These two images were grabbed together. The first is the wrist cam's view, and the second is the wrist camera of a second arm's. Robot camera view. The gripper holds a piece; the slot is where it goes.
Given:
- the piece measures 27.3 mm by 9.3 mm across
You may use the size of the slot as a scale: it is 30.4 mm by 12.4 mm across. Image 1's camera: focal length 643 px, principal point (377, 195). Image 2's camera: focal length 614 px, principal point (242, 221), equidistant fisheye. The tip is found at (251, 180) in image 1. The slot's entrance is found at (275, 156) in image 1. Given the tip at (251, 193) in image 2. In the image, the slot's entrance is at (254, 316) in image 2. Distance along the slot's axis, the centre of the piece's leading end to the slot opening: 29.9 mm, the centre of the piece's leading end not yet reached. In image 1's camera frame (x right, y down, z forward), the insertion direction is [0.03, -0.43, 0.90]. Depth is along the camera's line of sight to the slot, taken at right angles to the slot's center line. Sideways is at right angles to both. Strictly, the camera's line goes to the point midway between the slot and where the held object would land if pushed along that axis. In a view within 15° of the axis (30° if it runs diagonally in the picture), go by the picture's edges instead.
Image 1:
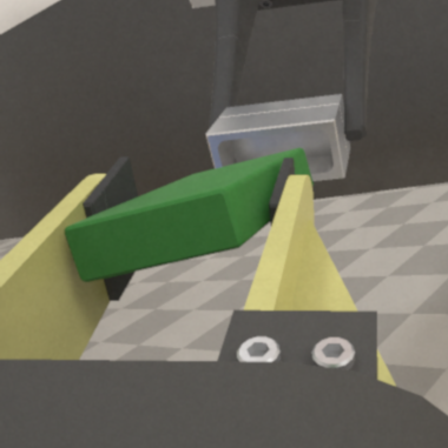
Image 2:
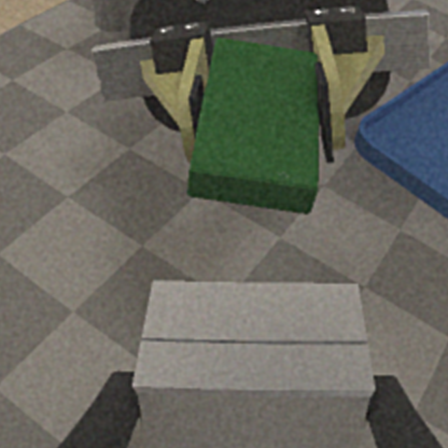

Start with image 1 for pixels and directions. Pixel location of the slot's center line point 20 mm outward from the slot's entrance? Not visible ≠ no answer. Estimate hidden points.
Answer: (261, 187)

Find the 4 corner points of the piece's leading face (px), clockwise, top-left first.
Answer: (193, 176), (302, 149), (312, 184), (203, 210)

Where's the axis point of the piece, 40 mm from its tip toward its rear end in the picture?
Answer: (175, 223)

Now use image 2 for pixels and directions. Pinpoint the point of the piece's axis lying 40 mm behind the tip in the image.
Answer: (263, 77)

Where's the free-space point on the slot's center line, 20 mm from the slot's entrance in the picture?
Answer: (256, 246)

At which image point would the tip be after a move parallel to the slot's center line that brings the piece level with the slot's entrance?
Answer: (249, 290)

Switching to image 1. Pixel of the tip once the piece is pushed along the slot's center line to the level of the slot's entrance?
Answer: (275, 134)

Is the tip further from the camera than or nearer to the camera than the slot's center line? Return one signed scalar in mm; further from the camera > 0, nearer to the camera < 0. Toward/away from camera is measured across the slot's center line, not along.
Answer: -6

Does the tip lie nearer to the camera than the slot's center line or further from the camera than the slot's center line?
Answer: nearer

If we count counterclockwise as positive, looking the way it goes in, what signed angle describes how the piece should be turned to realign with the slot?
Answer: -8.2°

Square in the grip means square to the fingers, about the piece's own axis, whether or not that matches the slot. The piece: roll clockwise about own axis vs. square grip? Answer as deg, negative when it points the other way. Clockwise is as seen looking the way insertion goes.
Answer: -14.6

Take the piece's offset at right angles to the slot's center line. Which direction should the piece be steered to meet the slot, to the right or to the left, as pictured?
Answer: It should be steered to the right.

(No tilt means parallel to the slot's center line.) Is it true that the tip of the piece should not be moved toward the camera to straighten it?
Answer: No

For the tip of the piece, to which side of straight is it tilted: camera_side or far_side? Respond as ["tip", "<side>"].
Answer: ["tip", "far_side"]

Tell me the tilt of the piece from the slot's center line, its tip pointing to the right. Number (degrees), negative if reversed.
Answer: 11.1

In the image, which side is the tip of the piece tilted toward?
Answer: Right

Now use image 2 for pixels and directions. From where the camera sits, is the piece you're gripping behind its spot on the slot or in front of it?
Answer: In front

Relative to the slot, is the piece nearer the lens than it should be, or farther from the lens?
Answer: Nearer
